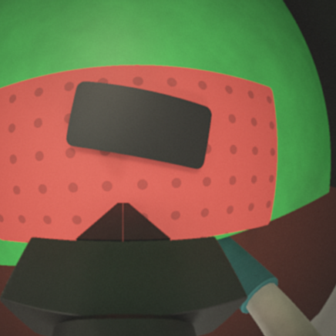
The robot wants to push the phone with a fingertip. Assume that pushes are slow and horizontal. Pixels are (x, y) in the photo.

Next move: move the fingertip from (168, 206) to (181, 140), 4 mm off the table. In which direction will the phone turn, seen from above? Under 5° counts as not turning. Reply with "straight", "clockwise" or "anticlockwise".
anticlockwise
